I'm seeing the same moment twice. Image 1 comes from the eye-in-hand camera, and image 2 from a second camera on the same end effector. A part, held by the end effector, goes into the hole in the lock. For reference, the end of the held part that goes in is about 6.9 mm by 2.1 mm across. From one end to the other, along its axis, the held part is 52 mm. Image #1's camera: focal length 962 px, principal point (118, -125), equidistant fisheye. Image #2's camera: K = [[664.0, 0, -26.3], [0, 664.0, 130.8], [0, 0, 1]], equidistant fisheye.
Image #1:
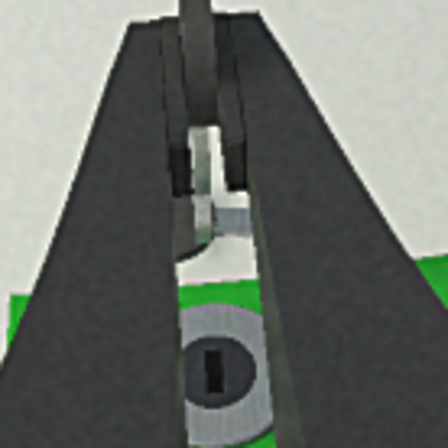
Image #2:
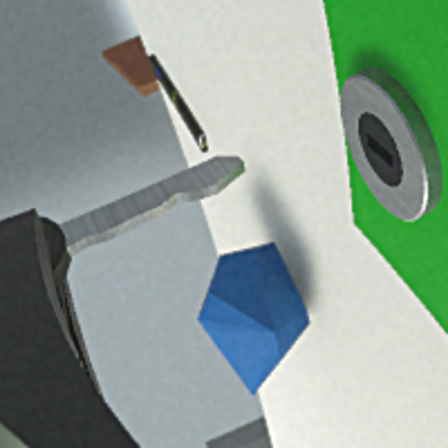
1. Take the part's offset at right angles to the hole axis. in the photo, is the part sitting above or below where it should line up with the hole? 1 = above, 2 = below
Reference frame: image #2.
1
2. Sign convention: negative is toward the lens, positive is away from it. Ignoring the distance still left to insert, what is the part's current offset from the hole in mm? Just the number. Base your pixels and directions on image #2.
9
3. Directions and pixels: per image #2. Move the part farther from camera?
No
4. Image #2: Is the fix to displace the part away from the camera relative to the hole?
No
